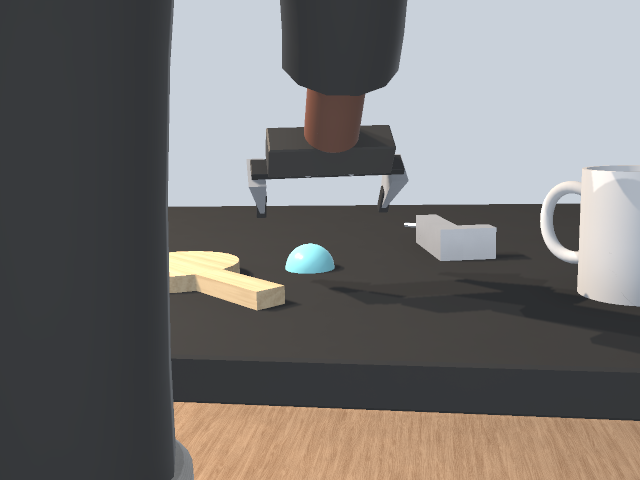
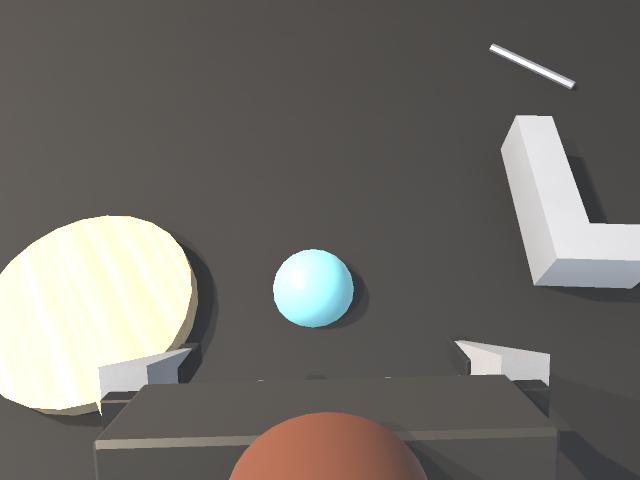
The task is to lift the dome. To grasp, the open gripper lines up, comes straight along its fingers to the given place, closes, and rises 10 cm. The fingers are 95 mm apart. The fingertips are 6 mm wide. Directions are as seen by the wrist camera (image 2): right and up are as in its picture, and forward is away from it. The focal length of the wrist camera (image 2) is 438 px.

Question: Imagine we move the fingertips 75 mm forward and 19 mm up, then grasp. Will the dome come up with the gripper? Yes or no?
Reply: Yes
